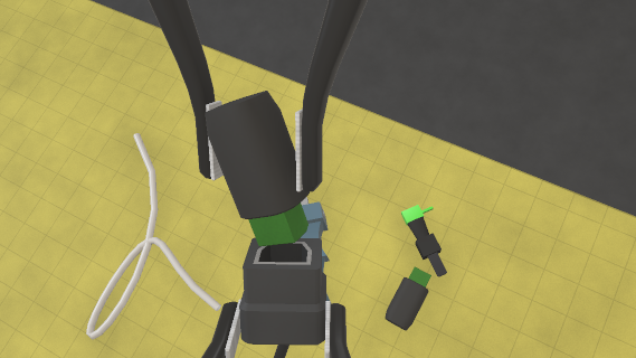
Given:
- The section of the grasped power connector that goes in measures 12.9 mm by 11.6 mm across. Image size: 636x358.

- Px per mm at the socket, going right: 3.5

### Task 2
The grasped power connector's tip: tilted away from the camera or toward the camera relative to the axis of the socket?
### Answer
Toward

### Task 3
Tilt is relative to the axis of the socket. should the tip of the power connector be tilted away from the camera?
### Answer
yes
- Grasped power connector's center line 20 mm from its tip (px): (263,172)
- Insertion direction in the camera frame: [0.00, 0.94, 0.35]

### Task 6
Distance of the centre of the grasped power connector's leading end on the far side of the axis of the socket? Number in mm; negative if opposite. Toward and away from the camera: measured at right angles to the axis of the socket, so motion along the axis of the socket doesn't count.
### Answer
5.6

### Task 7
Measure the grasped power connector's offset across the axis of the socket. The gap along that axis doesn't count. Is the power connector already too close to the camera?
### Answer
No
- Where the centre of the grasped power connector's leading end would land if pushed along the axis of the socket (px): (287,243)
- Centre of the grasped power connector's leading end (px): (287,235)
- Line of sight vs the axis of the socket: 64 degrees

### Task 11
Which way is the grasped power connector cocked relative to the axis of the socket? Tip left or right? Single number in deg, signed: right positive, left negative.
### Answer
18

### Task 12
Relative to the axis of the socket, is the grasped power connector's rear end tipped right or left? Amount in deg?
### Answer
18 degrees left
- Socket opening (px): (284,252)
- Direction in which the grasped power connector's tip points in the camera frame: [0.32, 0.91, 0.27]

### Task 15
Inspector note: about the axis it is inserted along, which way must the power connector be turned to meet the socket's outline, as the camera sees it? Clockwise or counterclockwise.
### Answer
counterclockwise

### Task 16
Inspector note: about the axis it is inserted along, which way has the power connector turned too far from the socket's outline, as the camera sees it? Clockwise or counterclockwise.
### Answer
clockwise
